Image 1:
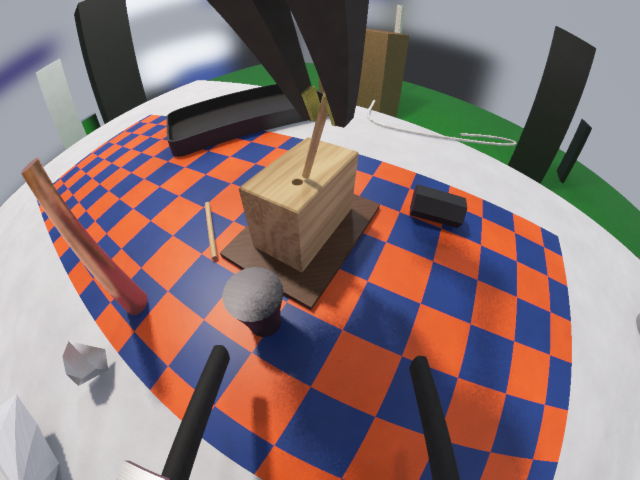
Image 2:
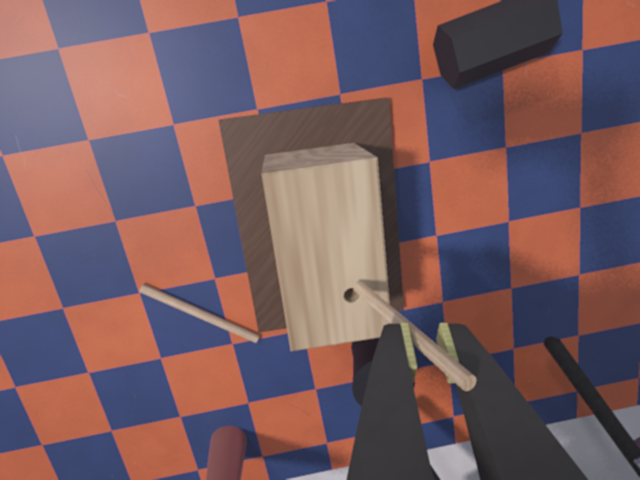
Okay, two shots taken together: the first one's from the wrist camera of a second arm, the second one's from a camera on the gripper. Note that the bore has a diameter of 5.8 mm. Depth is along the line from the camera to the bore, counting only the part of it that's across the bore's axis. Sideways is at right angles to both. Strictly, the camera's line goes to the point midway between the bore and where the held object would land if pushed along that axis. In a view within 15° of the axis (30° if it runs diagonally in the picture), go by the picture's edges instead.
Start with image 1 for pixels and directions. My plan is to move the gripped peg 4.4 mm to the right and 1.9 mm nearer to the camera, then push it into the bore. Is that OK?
No. That move goes the wrong way. Tilt the gripped peg's back end 11.5° to the left and 10.5° further from the camera, pivoting on its tip. Shift the gripped peg 4.4 mm to the left and 1.9 mm nearer to the camera. Then slide it straight in.
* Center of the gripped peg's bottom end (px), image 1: (305,175)
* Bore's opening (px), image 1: (297,181)
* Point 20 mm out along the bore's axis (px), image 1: (295,148)
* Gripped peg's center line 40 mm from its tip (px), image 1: (323,110)
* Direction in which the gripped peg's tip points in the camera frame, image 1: [-0.22, 0.50, 0.83]
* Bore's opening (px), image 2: (351,295)
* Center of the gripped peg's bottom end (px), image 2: (358,286)
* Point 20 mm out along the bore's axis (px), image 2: (362,322)
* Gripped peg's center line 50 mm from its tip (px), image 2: (445,362)
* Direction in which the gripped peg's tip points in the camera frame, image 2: [-0.35, -0.28, 0.89]
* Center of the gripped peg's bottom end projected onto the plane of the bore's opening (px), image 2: (357,284)
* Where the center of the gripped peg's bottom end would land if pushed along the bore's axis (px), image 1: (305,179)
